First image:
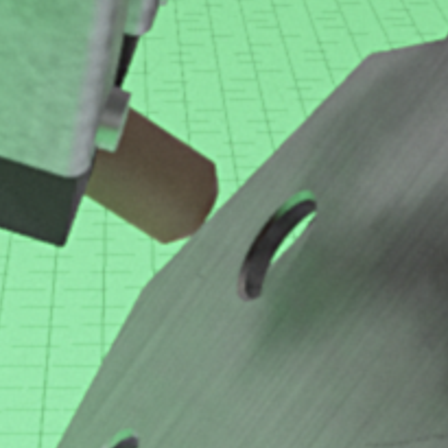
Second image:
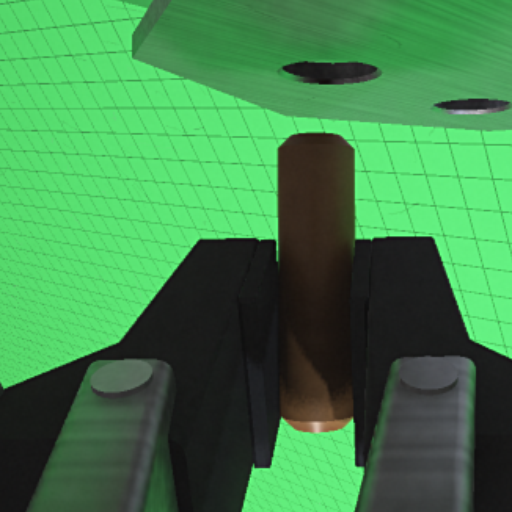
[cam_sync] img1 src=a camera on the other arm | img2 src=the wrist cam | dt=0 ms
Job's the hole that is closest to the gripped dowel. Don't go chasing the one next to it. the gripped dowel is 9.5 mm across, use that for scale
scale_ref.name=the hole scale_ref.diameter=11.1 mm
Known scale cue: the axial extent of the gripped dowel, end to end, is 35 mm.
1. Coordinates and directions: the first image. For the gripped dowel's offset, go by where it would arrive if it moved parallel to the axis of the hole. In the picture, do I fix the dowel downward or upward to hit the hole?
Fix it upward in the picture.

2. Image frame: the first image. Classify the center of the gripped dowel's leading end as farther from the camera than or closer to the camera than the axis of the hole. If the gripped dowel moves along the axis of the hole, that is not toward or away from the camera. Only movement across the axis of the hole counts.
Farther

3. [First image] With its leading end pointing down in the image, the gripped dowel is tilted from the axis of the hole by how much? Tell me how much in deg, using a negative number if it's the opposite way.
0
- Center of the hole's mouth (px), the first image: (276, 246)
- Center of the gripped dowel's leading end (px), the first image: (200, 211)
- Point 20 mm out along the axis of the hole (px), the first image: (106, 134)
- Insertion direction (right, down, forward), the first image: [0.80, 0.48, 0.36]
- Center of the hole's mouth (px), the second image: (330, 73)
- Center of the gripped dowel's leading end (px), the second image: (315, 136)
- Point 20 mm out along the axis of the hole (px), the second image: (331, 243)
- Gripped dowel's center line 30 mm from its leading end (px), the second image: (318, 381)
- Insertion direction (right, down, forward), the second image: [-0.01, -1.00, 0.03]
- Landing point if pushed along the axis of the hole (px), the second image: (315, 81)
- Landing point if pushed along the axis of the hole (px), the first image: (255, 246)

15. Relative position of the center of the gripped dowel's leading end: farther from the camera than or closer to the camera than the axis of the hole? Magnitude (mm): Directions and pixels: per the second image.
Farther, 4.4 mm
